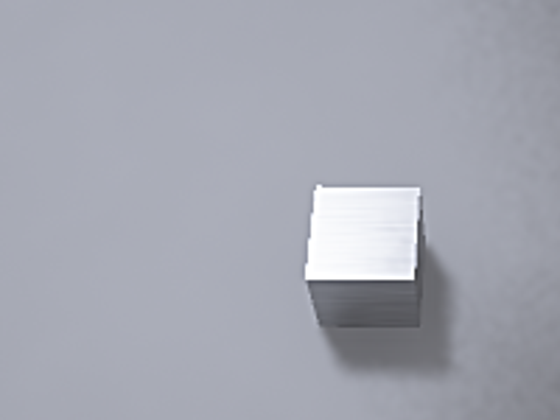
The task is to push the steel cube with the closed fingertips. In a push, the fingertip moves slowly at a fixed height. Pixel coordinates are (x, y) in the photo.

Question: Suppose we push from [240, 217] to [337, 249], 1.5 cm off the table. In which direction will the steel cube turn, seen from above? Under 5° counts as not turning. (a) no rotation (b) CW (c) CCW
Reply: a
